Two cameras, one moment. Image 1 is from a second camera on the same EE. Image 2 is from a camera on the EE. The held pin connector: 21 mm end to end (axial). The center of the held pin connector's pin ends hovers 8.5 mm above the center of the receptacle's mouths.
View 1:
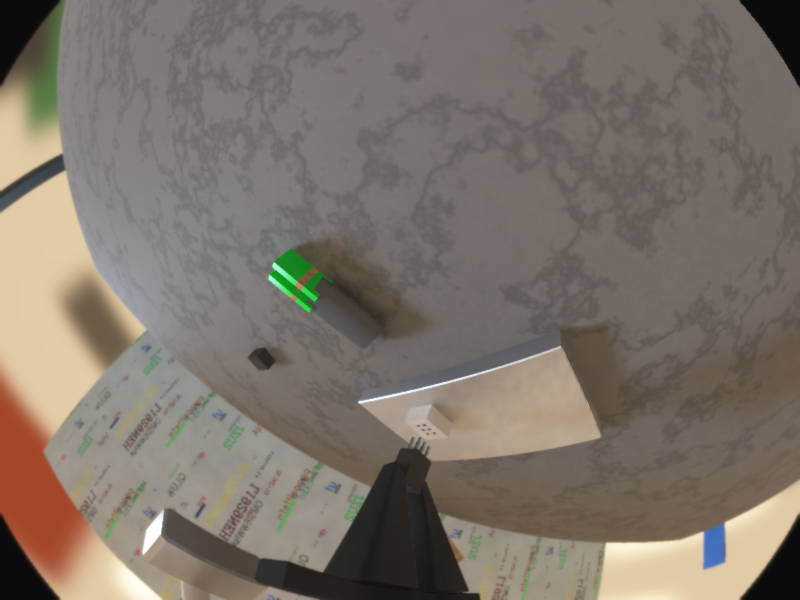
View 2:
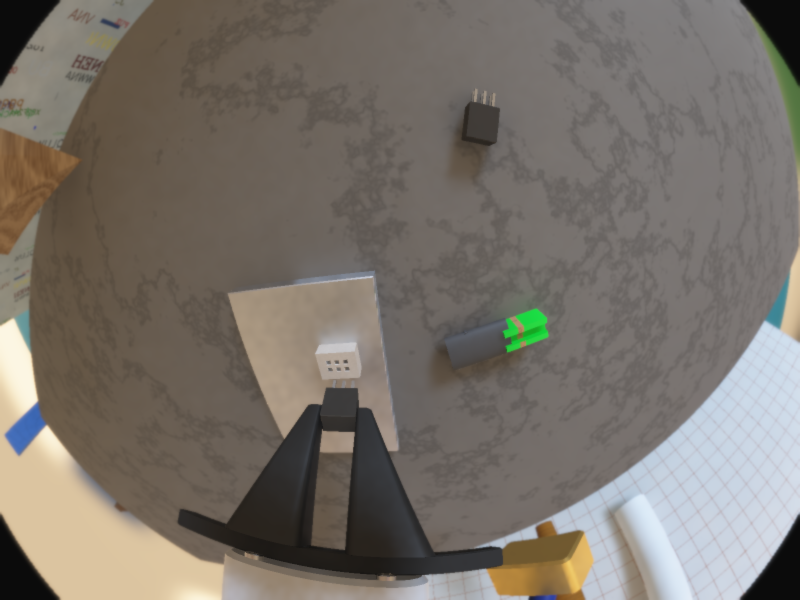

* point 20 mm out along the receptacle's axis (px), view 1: (411, 470)
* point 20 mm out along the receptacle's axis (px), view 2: (328, 398)
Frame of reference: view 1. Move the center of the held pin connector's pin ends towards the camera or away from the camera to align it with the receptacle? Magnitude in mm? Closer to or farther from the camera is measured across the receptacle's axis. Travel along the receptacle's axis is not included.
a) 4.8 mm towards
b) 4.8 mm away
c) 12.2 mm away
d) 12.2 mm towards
b
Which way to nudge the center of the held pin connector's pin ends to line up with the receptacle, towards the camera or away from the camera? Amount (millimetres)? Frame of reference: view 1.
away, 4.8 mm
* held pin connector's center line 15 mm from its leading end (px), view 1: (408, 473)
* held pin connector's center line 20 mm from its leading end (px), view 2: (338, 422)
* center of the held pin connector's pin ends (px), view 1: (421, 442)
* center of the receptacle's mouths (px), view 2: (337, 366)
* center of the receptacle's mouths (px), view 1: (426, 430)
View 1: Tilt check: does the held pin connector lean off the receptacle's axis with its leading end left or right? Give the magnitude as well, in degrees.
right, 1°
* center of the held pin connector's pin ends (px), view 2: (344, 385)
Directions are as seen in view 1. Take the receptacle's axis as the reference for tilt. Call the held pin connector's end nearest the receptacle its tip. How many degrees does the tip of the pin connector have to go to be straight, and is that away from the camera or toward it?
3°, toward the camera
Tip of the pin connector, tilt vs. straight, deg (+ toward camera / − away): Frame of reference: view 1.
-3°
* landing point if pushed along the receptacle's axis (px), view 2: (347, 372)
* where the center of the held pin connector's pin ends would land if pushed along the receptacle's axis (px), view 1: (427, 425)
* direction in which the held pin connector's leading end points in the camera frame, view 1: [0.36, -0.53, 0.77]
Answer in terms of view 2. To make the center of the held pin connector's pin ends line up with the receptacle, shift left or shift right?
left
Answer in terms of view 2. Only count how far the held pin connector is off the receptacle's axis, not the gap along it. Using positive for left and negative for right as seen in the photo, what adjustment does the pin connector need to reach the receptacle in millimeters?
+4.5 mm
